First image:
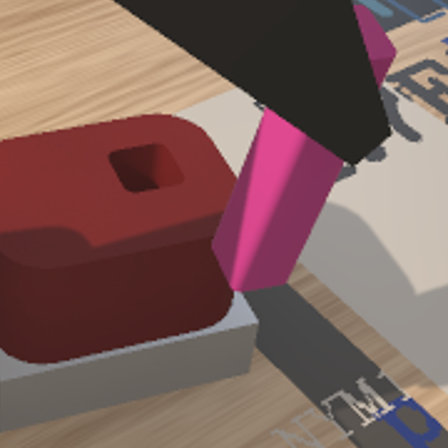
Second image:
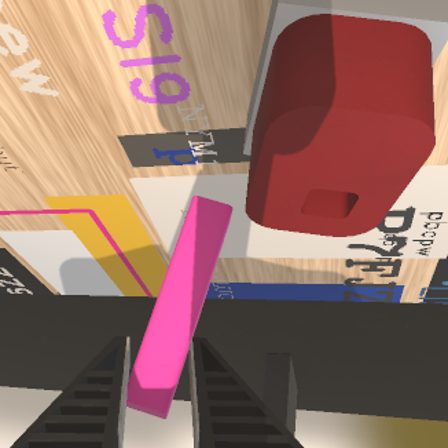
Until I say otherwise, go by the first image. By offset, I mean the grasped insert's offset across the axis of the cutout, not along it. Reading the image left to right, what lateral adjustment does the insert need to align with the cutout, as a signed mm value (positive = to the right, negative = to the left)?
-23.2 mm
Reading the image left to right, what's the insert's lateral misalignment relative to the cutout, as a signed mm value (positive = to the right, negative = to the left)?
+23.2 mm
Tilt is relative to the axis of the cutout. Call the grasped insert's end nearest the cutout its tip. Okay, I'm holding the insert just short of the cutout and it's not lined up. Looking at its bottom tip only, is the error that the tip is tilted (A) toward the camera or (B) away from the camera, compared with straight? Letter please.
B
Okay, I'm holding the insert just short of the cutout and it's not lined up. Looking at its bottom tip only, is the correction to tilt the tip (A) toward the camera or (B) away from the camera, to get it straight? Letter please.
A
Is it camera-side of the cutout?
Yes.
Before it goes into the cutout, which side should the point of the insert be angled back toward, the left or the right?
It should be angled back toward the right.
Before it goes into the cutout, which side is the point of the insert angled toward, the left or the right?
It's angled toward the left.
